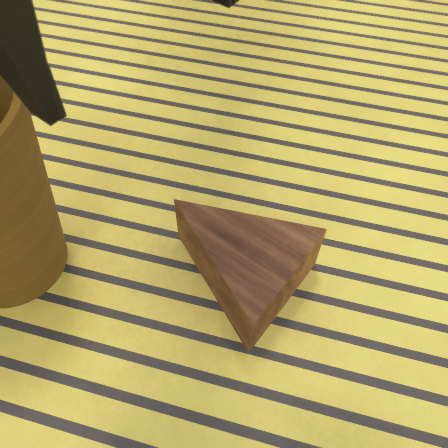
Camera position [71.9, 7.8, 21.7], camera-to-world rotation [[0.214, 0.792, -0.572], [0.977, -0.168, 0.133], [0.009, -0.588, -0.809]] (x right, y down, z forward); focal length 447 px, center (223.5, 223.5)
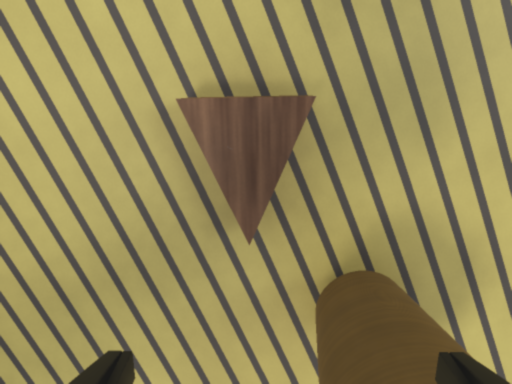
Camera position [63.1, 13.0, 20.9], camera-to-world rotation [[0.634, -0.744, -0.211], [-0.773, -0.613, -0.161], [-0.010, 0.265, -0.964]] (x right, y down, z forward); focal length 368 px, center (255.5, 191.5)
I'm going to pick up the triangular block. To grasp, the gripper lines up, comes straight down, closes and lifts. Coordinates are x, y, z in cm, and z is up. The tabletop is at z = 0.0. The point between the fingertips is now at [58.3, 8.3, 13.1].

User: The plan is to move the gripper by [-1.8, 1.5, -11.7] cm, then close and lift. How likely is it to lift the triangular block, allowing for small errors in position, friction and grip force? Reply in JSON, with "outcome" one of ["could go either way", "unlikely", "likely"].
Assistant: {"outcome": "could go either way"}

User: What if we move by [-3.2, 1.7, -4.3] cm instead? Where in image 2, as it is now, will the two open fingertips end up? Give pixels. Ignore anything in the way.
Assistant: [87, 313] and [288, 314]

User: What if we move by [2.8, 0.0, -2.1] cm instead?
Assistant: [213, 249] and [474, 249]
